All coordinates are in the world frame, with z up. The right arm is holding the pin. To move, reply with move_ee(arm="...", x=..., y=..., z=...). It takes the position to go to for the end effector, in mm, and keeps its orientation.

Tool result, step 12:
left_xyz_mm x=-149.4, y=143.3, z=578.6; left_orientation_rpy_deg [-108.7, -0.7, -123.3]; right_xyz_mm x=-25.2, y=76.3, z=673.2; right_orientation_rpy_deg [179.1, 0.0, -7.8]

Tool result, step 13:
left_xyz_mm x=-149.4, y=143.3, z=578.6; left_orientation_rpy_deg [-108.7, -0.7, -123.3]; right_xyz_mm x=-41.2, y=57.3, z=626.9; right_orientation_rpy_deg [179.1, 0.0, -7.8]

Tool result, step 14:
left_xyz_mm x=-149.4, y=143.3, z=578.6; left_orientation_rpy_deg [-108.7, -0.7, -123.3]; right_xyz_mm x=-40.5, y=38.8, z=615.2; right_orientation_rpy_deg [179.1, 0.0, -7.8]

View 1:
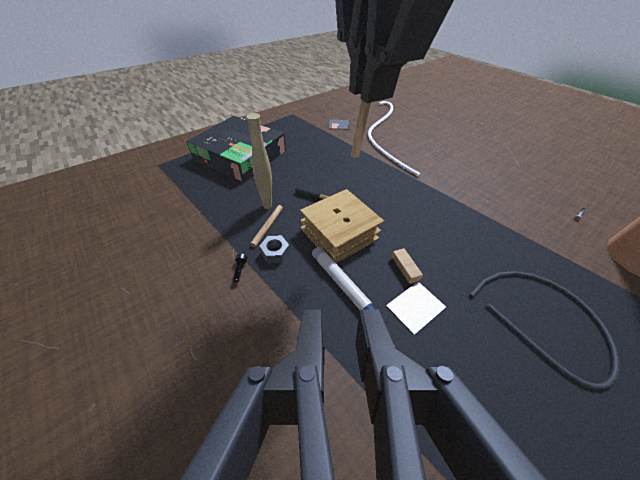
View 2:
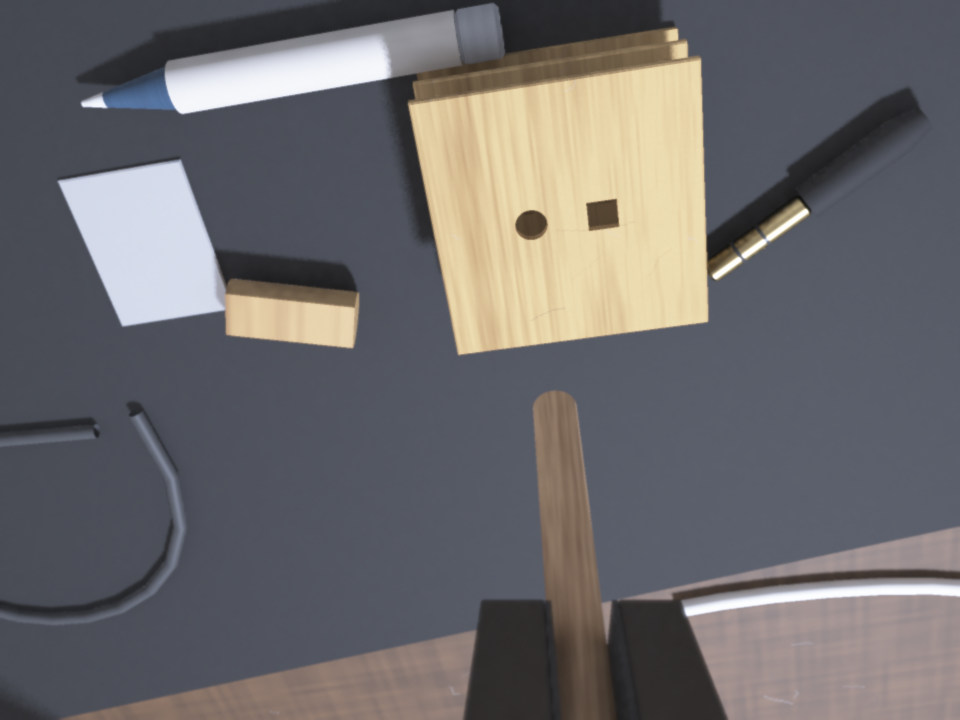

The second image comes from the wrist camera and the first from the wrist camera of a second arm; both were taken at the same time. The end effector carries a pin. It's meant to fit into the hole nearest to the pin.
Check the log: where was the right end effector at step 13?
x=-41.2, y=57.3, z=626.9

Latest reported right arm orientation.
[179.1, 0.0, -7.8]

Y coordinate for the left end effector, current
143.3
